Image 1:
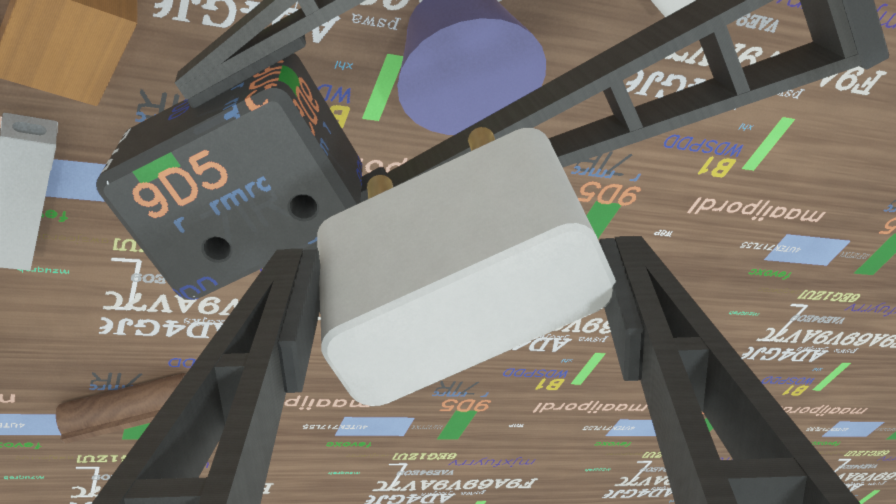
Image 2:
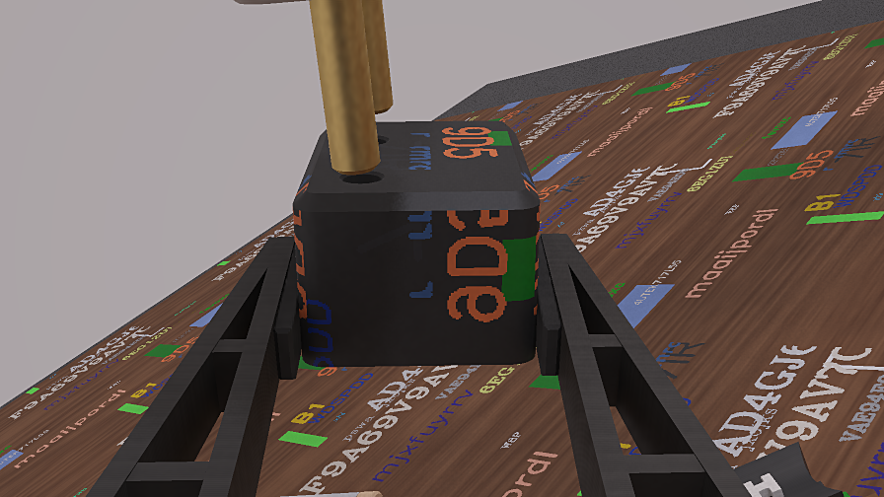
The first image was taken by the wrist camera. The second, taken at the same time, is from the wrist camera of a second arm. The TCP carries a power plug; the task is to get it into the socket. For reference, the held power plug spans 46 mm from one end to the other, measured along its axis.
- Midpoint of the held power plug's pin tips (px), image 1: (429, 161)
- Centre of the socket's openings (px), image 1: (259, 228)
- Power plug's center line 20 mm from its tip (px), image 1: (444, 221)
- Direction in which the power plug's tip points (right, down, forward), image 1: [-0.13, -0.53, 0.84]
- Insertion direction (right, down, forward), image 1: [-0.05, -0.49, 0.87]
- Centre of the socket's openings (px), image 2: (366, 157)
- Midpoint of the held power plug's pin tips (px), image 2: (365, 136)
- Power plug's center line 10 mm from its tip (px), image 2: (353, 35)
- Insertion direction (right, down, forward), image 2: [0.01, 0.93, 0.36]
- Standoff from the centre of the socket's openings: 12.3 mm
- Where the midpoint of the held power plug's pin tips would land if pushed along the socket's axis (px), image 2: (369, 252)
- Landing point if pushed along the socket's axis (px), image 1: (427, 133)

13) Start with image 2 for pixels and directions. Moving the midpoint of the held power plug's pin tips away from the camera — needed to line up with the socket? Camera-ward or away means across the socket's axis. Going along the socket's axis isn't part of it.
Yes

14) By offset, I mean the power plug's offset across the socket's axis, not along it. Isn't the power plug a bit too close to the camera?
Yes

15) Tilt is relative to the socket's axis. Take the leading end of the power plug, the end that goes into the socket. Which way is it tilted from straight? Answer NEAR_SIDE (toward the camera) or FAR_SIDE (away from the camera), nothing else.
FAR_SIDE

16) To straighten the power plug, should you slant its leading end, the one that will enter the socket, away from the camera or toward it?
toward

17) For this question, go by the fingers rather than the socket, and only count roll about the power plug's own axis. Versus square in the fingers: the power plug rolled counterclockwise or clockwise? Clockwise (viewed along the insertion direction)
Counterclockwise

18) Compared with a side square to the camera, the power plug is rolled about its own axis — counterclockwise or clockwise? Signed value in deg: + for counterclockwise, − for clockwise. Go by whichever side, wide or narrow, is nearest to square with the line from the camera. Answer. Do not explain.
-7.0

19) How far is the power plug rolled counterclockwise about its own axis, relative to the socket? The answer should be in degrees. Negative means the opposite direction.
-2.1

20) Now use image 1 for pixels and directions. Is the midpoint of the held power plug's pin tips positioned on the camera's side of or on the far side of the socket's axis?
Camera's side

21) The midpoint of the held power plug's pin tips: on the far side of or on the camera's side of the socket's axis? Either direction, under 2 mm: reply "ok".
Camera's side
